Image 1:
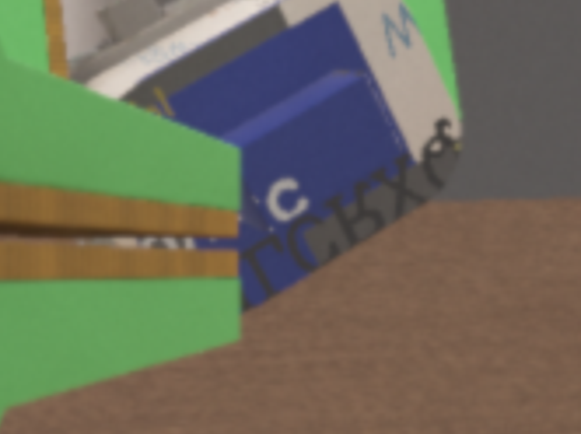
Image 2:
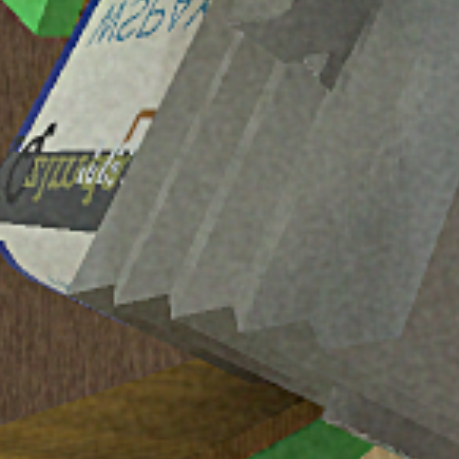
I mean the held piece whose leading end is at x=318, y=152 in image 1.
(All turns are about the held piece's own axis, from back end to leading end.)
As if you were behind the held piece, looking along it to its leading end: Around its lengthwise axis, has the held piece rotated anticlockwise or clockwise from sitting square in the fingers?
clockwise
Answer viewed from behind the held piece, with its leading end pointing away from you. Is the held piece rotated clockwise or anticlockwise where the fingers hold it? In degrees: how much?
29° clockwise
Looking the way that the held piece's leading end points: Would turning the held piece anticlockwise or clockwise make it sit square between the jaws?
anticlockwise
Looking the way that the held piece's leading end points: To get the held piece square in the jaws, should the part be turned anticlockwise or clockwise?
anticlockwise
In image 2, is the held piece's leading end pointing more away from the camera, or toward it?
away
